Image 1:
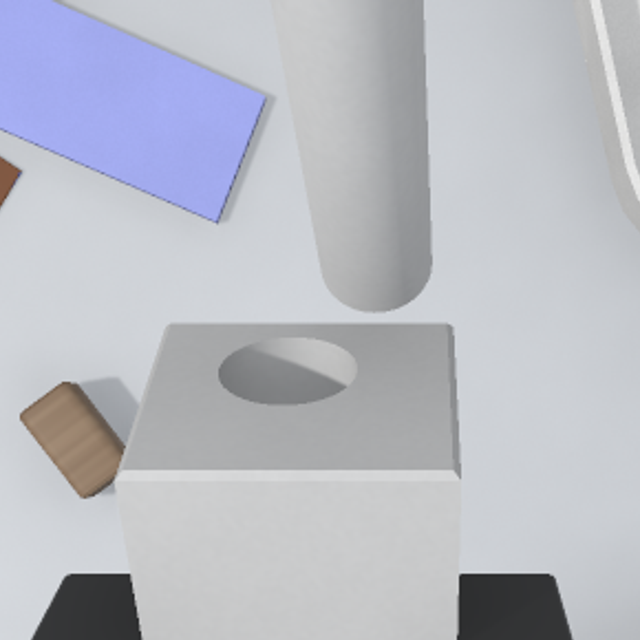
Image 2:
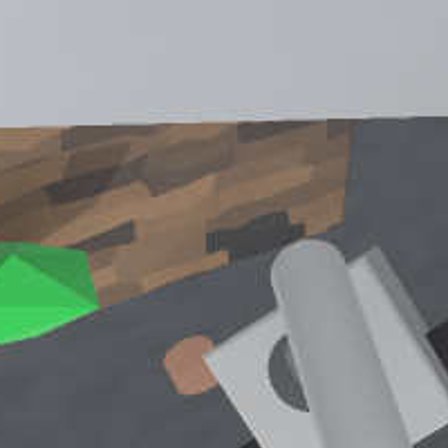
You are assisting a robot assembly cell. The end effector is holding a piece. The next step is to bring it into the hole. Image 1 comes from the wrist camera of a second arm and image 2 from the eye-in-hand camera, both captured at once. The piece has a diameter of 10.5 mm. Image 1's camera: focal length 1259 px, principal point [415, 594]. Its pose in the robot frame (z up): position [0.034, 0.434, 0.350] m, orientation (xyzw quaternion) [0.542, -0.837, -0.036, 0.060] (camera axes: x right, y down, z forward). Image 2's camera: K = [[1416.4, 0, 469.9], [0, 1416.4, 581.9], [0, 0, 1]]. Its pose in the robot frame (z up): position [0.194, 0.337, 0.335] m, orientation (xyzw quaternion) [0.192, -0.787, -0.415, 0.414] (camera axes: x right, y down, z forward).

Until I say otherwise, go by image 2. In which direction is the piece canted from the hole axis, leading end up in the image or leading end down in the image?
up
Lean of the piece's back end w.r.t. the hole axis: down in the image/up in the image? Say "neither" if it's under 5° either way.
down
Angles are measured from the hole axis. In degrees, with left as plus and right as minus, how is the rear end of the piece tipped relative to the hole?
-15°
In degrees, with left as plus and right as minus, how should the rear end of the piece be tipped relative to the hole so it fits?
+15°
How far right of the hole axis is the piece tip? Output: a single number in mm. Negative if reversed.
0.6
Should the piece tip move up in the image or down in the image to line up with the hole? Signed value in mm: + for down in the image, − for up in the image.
13.9
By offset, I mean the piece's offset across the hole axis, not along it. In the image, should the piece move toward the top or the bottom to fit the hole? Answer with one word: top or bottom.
bottom
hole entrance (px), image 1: [288, 369]
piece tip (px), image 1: [376, 263]
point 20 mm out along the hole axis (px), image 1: [272, 145]
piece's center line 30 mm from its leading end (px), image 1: [351, 31]
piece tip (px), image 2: [308, 272]
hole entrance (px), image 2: [311, 369]
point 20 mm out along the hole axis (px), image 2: [294, 389]
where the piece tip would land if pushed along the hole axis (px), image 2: [312, 270]
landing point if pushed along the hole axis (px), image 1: [377, 311]
